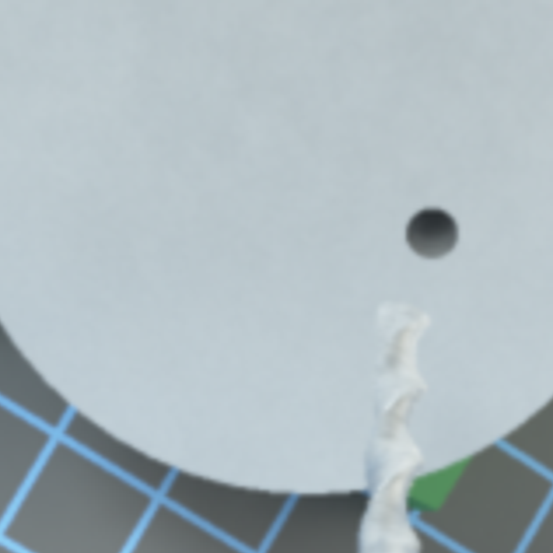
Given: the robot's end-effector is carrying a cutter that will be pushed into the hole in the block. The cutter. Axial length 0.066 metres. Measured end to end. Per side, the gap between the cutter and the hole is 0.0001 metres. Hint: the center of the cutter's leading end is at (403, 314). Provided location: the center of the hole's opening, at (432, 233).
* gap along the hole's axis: 12.5 mm
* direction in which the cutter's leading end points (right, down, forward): [0.04, -0.63, 0.78]
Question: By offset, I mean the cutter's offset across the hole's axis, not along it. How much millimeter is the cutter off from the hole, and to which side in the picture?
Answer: 2.4 mm to the left
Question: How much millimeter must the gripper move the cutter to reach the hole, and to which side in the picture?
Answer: 2.4 mm to the right
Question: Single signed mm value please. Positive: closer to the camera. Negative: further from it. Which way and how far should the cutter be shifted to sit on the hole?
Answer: 2.5
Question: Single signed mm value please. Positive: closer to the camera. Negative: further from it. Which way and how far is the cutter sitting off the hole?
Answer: -2.5
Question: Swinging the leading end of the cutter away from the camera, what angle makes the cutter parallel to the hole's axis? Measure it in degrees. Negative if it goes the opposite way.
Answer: 5
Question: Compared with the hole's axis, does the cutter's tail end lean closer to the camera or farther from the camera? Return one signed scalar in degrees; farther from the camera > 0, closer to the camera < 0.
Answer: 5
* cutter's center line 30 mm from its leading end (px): (392, 510)
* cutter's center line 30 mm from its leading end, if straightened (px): (401, 476)
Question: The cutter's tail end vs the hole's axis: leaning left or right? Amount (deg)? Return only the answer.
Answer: left, 1°
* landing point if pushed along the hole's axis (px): (404, 260)
